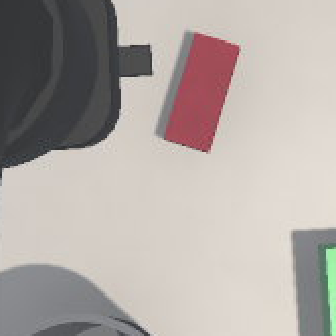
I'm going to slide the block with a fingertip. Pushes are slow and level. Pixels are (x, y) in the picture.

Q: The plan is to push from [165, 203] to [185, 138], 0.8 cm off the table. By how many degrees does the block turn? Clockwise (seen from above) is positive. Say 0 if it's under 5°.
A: 0
